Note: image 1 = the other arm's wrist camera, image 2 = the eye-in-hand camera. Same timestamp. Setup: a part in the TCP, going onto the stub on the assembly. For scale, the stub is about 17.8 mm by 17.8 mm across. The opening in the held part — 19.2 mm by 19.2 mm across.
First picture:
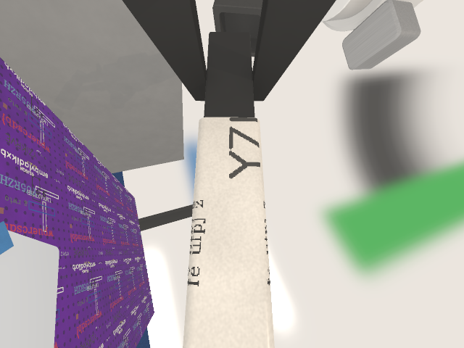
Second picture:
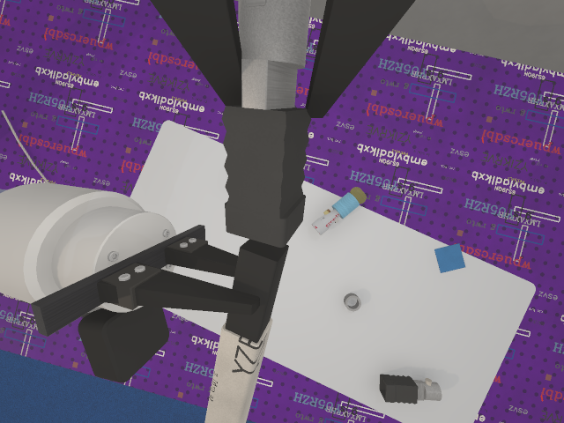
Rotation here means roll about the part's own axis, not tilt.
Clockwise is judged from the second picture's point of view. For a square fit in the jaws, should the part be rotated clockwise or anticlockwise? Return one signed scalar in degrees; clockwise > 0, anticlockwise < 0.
-23
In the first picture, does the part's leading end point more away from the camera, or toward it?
Toward
